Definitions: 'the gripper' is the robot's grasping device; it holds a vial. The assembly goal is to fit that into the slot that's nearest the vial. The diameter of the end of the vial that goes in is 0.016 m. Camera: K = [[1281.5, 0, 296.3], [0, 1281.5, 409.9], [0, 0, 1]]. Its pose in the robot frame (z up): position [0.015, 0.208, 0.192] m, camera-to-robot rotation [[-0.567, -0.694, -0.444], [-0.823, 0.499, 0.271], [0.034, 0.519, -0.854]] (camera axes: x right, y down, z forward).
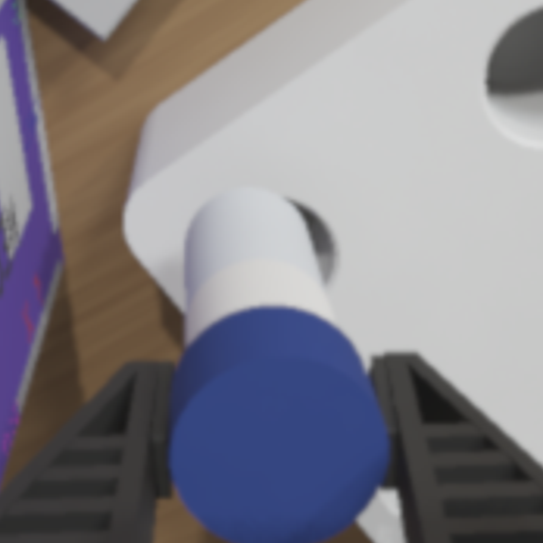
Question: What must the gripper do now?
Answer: Swing the vial's rear end 3° to the left and 5° further from the camera, pivoting on its tip. Shift the vial 3.3 mm to the right and 6.0 mm further from the camera. Then guide it straight in.
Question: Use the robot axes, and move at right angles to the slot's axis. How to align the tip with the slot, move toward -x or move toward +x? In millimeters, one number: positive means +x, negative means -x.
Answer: -6.8
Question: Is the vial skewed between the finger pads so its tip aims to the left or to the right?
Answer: Left
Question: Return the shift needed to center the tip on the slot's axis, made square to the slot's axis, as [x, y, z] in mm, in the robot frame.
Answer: [-6.8, 0.7, 0.0]
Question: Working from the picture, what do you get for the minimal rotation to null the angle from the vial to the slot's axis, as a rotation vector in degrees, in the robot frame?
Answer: [-6, -3, 0]
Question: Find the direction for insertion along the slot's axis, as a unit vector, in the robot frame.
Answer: [0.00, 0.00, -1.00]
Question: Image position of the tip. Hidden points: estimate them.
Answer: [246, 246]
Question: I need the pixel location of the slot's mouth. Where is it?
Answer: [271, 260]
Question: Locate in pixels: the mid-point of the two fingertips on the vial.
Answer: [272, 386]
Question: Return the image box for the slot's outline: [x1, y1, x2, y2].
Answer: [207, 200, 334, 317]
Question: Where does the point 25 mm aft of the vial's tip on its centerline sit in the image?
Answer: [257, 318]
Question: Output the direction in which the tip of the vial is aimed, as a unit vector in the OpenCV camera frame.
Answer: [-0.09, -0.43, 0.90]
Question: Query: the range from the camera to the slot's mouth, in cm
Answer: 17.6 cm
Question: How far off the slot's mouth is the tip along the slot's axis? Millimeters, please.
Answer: 8.7 mm
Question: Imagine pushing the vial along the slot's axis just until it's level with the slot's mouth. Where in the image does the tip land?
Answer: [246, 219]
